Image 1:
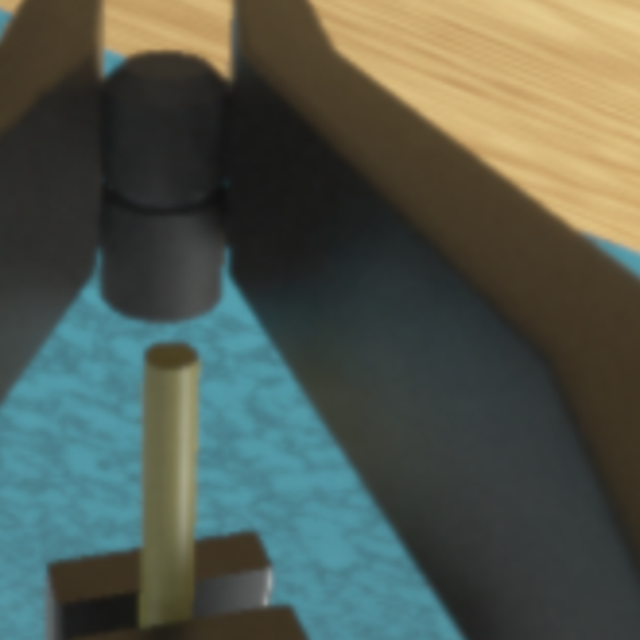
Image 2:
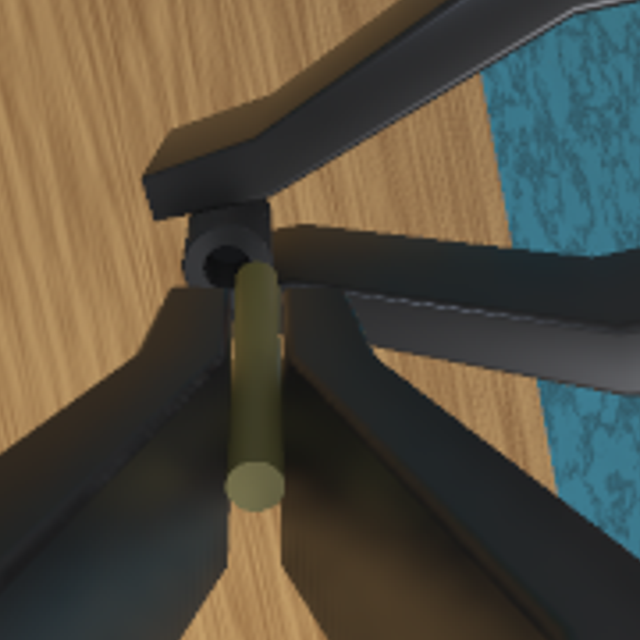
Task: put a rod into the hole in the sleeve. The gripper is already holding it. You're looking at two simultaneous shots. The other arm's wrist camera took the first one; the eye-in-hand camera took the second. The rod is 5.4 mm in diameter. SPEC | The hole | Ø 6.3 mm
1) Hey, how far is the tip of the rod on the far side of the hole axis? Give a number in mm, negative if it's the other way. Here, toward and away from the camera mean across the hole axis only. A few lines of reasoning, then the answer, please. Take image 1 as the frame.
Image 1: tip at [171, 355], hole at [161, 294]
Image 2: tip at [256, 281], hole at [227, 268]
Let g be the gap along the axis, d the offset away from image 1's camera, and s the offset to the right in image 1
s ≈ 1.1 mm
In image 1 it looks 5.7 mm out along the axis: 0.87 g - 0.49 d = 5.7
In image 2 it looks 3.9 mm across the axis (right is positive): -0.95 d + 0.33 s = 3.9
Solving: g = 4.5 mm, d = -3.7 mm
Answer: -3.7
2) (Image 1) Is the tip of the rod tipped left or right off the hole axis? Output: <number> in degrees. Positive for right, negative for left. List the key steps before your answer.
Tip at [171, 355]
30 mm back along its center line: [166, 604]
If it were straight, that would be at [164, 605]
The difference has a component of 2.3 px right
At about 9.65 px/mm, that's 2.3 / 9.65 = 0.2 mm
Its back end leans asin(0.2 / 30) = 0° that way
Answer: 0
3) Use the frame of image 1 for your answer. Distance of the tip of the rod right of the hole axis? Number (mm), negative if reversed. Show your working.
Tip at [171, 355], hole at [161, 294]
Gap along the axis ≈ 4.5 mm
Pushed straight in, it lands at [172, 314]
Its miss has a component of 11.6 px right
Scale that way ≈ 10.4 px/mm
Offset = 11.6 / 10.4 = 1.1 mm
Answer: 1.1
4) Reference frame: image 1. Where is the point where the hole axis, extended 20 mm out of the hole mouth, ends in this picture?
[157, 466]
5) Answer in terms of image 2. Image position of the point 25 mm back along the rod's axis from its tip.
[256, 366]
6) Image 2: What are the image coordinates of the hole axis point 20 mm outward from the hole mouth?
[223, 329]
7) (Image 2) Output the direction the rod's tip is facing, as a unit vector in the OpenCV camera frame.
[-0.04, -0.45, 0.89]
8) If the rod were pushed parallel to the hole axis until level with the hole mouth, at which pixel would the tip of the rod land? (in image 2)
[257, 269]
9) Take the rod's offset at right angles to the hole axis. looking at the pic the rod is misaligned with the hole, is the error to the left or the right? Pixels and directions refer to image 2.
to the right
